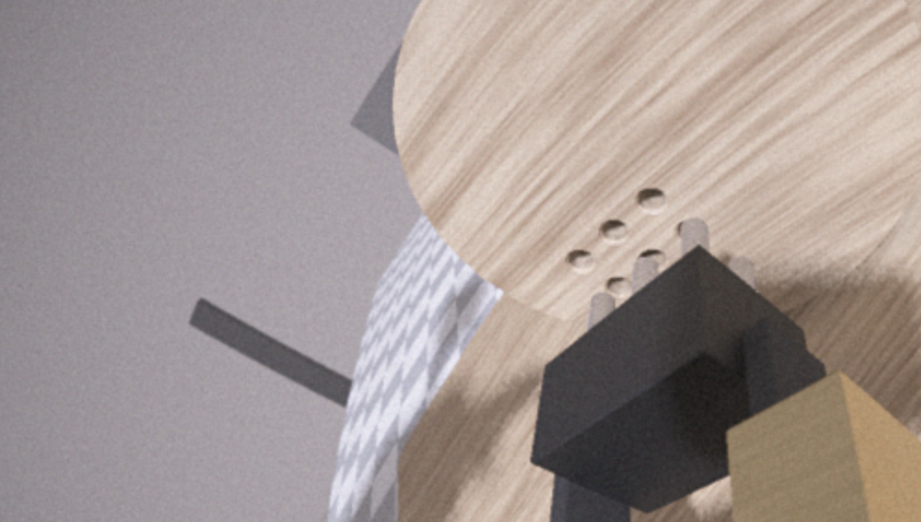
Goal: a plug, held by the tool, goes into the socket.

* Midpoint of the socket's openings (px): (633, 246)
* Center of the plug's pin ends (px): (669, 283)
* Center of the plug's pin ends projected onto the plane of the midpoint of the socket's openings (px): (669, 203)
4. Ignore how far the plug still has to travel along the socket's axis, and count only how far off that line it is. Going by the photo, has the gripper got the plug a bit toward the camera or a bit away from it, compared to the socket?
A bit toward the camera, 12 mm.
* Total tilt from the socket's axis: 0°
